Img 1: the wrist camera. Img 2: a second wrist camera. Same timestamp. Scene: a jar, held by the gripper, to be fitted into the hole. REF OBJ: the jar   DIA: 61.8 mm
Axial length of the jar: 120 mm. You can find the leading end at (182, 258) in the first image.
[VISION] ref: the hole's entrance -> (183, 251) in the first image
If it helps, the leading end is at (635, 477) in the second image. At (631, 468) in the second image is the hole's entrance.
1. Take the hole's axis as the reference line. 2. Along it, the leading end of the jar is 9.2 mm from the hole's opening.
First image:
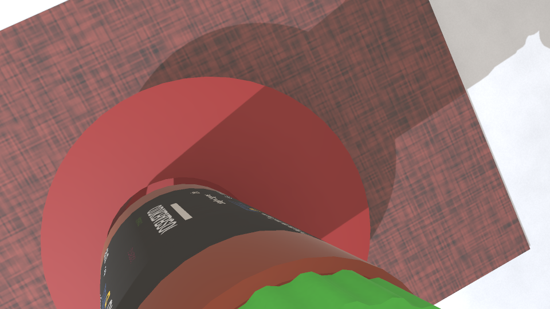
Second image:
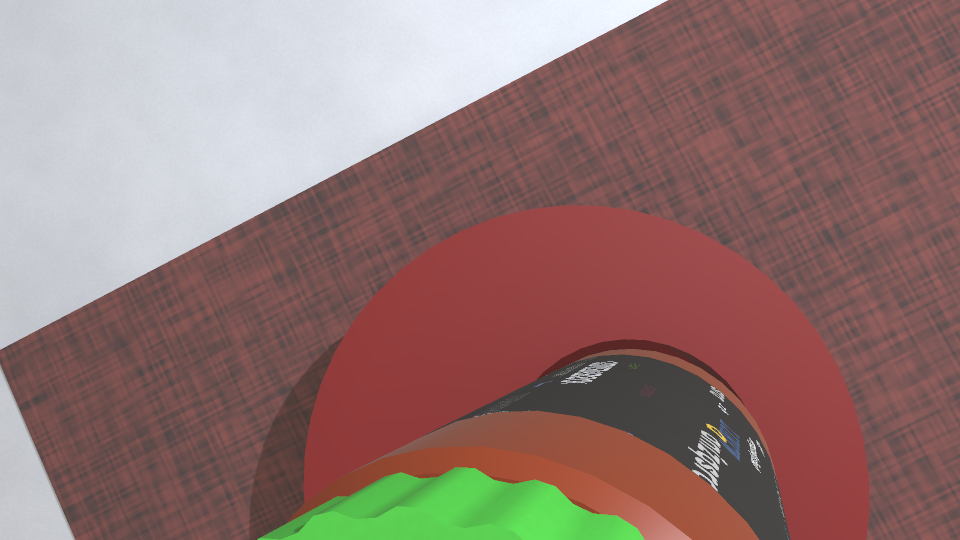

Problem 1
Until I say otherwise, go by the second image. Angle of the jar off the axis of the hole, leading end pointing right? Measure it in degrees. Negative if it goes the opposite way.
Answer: 15
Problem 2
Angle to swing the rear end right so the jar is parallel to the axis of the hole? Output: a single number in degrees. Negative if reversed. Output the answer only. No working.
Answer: 15
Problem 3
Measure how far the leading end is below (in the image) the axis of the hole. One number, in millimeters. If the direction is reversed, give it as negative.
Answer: 0.2
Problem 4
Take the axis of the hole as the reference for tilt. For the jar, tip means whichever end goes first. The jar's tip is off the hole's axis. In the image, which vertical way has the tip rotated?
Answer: Up
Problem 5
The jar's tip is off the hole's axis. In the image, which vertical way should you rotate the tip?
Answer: Down
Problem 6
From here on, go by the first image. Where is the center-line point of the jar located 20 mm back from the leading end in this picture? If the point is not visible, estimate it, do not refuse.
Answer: (193, 274)
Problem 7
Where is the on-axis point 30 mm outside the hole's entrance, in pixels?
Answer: (177, 278)
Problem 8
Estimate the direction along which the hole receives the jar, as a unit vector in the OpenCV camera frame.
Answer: [-0.15, -0.09, 0.98]
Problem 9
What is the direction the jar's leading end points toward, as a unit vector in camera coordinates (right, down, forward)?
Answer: [-0.41, -0.05, 0.91]
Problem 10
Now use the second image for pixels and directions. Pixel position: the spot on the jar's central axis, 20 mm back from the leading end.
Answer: (623, 503)
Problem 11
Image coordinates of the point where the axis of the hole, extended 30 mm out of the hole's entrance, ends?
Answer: (650, 501)
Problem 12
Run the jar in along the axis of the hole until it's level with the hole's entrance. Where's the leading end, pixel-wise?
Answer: (630, 469)
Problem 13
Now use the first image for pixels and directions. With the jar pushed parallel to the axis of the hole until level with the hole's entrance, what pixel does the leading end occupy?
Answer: (184, 251)
